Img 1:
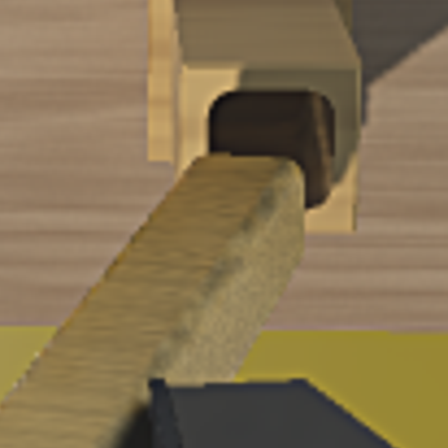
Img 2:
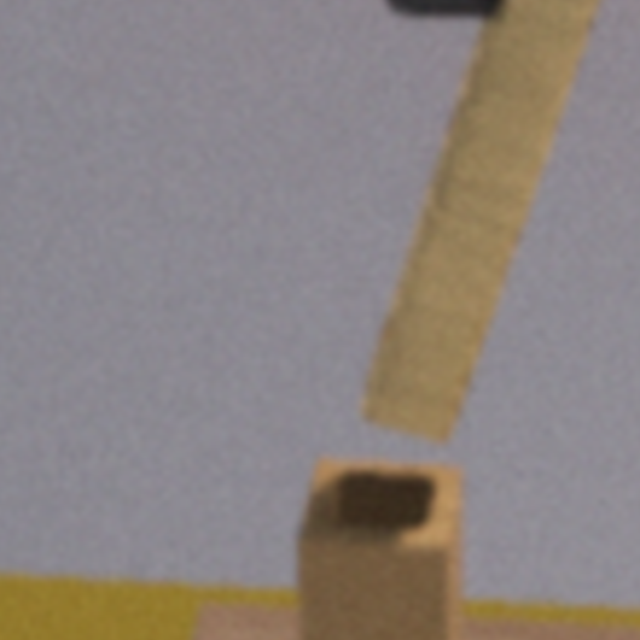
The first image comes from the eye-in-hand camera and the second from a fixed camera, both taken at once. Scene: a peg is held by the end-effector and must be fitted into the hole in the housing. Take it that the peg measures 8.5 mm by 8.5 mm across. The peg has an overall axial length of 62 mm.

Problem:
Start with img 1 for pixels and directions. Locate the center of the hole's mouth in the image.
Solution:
(270, 150)
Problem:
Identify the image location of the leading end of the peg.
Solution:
(246, 211)
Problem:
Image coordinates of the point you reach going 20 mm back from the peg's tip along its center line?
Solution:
(177, 313)
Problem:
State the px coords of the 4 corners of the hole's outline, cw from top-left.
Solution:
(207, 89), (335, 90), (332, 210), (206, 209)
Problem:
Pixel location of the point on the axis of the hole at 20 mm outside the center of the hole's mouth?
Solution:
(292, 236)
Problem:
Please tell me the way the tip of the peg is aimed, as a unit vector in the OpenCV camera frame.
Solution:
[0.37, -0.26, 0.89]
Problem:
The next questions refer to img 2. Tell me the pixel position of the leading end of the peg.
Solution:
(408, 408)
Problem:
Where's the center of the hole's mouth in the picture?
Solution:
(381, 500)
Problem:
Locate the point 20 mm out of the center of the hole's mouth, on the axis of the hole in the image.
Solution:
(377, 307)
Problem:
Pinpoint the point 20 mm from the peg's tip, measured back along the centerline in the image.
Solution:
(471, 219)
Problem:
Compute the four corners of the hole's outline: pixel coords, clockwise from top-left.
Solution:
(335, 468), (439, 474), (428, 532), (321, 527)
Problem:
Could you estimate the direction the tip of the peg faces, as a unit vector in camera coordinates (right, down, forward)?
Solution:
[-0.27, 0.79, 0.54]
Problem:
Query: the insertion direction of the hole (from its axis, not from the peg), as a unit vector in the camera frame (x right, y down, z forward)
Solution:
[0.01, 0.83, 0.56]
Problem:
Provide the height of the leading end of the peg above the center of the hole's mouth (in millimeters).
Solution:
9 mm
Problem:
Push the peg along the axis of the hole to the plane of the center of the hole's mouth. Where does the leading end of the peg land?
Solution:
(409, 489)
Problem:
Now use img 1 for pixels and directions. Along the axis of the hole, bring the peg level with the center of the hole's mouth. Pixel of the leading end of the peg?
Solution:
(239, 175)
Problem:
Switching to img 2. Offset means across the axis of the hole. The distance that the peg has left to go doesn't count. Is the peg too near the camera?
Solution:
No
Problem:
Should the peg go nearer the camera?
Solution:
Yes
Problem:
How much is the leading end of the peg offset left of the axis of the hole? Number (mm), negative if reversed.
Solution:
-3
